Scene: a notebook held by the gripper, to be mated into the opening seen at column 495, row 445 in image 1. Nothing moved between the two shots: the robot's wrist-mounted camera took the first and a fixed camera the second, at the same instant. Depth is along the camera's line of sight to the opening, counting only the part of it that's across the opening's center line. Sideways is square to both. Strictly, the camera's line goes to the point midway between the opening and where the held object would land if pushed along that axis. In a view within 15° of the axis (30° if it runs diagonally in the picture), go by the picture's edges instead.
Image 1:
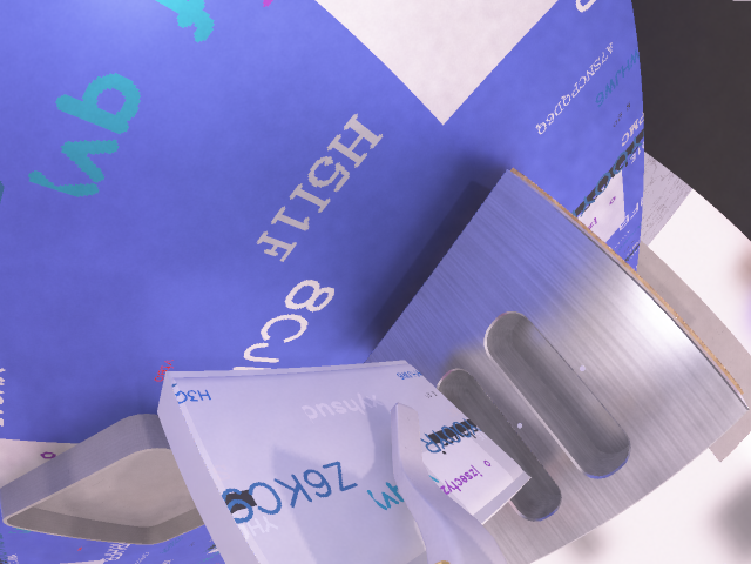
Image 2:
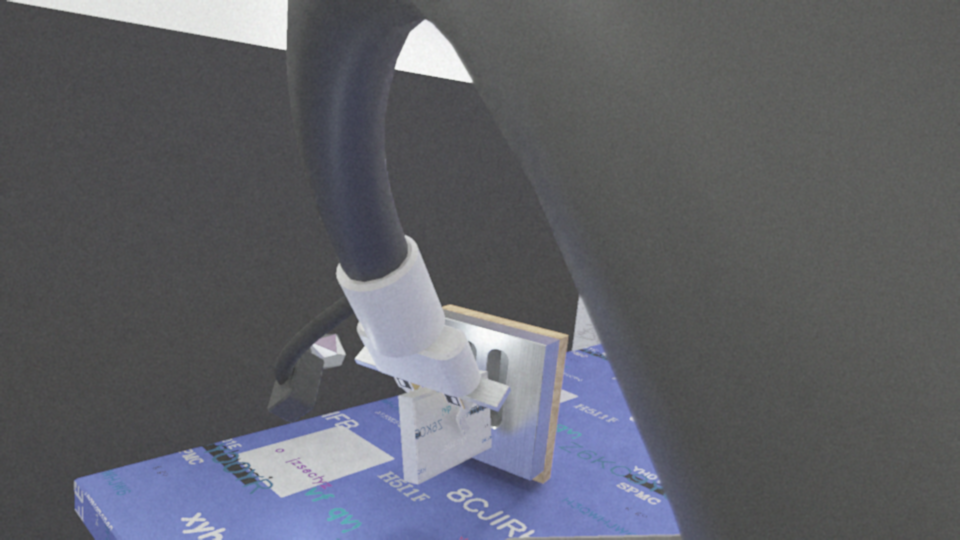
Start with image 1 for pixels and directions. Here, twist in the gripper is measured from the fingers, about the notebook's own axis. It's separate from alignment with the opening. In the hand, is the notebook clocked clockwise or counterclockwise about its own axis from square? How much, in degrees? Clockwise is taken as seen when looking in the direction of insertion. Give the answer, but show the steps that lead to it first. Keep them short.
Across its leading end, its midline runs from [395, 373] to [517, 490]
Square in the fingers, that would run from [404, 361] to [504, 500]
So it's rolled about 11° counterclockwise
=> counterclockwise, 11°

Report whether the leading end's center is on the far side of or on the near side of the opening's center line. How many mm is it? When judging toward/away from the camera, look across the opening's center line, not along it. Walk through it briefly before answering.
Image 1: leading end at [452, 429], opening at [495, 445]
Image 2: leading end at [482, 408], opening at [494, 388]
Let g be the gap along the axis, d the offset away from image 1's camera, and s the offset downward in image 1
s ≈ -13.7 mm
In image 1 it looks 10.2 mm out along the axis: 0.54 g + 0.84 d + 0.07 s = 10.2
In image 2 it looks 16.6 mm out along the axis: 0.58 g - 0.55 d - 0.6 s = 16.6
Solving: g = 16.8 mm, d = 2.5 mm
=> far side, 2.5 mm

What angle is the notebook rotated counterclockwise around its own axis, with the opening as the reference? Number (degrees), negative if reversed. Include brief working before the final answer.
Across its leading end, its midline runs from [395, 373] to [517, 490]
Matched to the opening, that would run from [404, 361] to [504, 500]
So it's rolled about 11° counterclockwise
=> 11

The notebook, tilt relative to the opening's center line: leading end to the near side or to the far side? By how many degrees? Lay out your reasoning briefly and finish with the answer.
Leading end at [452, 429]
50 mm back along its center line: [358, 463]
If it were straight, that would be at [350, 470]
The difference has a component of 9.2 px to the near side
At about 2.24 px/mm, that's 9.2 / 2.24 = 4.1 mm
Its tail end leans asin(4.1 / 50) = 5° that way, so its leading end points to the far side
=> far side, 5°
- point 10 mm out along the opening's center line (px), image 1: [483, 453]
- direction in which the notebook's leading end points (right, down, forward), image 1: [0.66, 0.10, 0.75]
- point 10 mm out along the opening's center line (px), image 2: [488, 391]
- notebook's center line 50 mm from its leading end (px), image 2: [445, 424]
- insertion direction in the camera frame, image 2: [0.54, -0.11, 0.83]
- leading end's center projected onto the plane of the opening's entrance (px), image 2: [492, 403]
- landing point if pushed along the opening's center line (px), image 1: [475, 418]

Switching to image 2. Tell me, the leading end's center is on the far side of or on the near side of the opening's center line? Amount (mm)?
far side, 8.7 mm
